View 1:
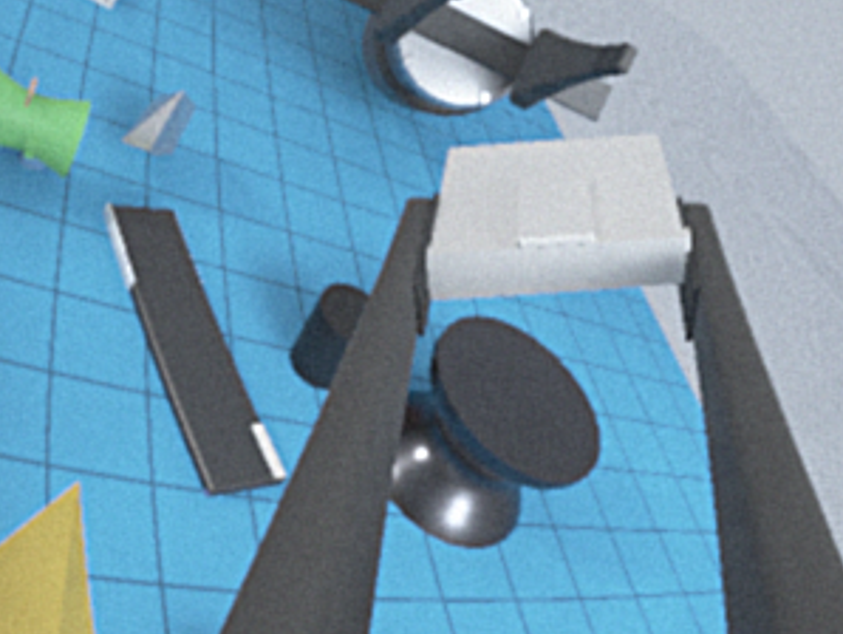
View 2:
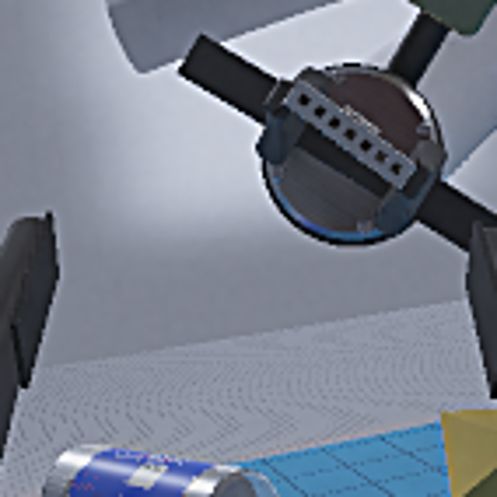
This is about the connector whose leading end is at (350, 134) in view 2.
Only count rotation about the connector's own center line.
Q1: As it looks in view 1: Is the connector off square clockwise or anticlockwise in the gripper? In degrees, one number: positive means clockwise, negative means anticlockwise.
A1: -5.1

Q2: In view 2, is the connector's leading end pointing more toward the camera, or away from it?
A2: Toward

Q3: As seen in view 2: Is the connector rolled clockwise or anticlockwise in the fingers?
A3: Clockwise

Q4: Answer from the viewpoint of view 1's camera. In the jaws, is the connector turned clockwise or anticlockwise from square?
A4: Anticlockwise

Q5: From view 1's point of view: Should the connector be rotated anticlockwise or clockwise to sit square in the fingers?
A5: Clockwise
